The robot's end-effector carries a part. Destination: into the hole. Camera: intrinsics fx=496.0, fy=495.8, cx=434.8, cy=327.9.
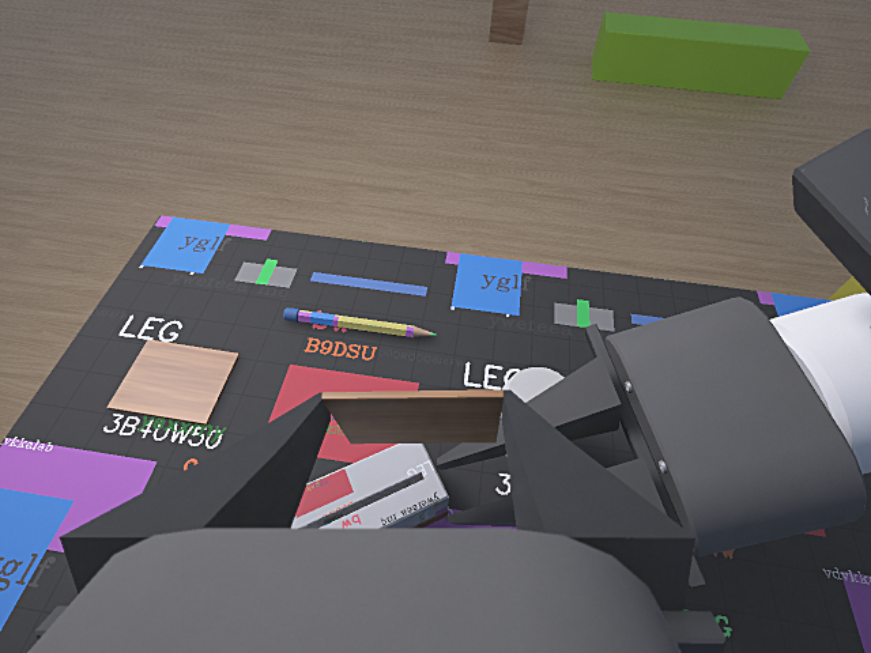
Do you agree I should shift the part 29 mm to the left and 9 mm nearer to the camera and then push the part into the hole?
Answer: No. Tilt the part's tail end 5° to the right and 4° further from the camera, pivoting on its lower end. Roll it 26° anticlockwise, as seen from its tail end. Then make that move, and push it straight in.
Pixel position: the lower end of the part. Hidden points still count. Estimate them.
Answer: [423, 440]
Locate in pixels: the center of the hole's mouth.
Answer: [363, 503]
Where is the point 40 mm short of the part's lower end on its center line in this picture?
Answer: [414, 403]
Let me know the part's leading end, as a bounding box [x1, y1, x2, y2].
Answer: [350, 436, 496, 444]
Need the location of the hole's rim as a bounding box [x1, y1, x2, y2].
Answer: [298, 472, 424, 536]
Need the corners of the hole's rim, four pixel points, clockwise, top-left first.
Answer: [298, 529], [421, 472], [424, 478], [300, 536]
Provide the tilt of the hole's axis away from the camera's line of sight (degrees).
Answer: 17°
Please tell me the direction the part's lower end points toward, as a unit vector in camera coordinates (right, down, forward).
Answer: [0.05, 0.51, 0.86]
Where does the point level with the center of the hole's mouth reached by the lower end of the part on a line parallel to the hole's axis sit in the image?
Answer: [422, 473]
